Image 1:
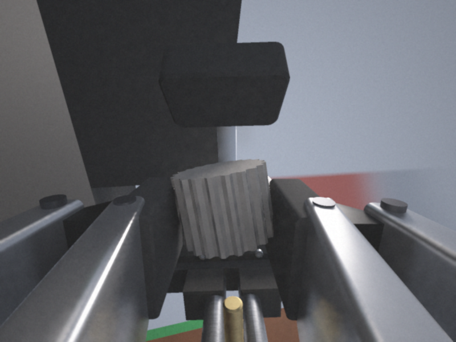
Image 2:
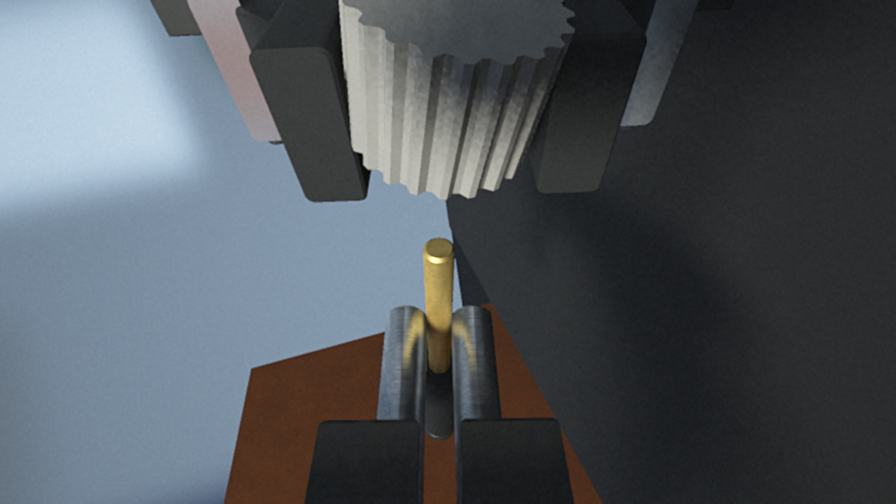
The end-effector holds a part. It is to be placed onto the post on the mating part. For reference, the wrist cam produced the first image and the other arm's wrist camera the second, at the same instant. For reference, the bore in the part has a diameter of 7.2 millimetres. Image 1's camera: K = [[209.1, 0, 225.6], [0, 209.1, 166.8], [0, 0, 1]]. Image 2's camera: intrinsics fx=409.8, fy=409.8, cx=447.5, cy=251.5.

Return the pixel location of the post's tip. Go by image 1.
(232, 302)

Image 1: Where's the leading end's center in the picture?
(229, 232)

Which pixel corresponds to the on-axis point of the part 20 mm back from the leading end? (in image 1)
(218, 169)

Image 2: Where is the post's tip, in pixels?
(439, 248)

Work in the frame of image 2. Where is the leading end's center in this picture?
(439, 132)

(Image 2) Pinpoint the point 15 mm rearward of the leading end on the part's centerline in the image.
(453, 40)

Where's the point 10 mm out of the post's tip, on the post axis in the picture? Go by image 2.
(438, 215)

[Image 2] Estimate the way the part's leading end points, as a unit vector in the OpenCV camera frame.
[-0.14, 0.55, 0.82]

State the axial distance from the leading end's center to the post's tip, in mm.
27.9 mm

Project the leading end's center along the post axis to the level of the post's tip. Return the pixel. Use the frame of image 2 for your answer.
(439, 242)

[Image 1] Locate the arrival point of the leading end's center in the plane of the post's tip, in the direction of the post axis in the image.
(232, 306)

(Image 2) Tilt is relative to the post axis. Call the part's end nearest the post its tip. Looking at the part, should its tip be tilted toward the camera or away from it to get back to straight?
toward

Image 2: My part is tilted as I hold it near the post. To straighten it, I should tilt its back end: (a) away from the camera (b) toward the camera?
a

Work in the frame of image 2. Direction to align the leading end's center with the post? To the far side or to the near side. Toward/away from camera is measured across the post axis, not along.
near side

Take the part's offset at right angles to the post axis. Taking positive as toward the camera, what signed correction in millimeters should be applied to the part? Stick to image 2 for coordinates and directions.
+1.5 mm

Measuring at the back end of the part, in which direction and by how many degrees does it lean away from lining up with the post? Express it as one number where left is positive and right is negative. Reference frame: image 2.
-7°

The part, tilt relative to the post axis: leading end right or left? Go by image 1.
right
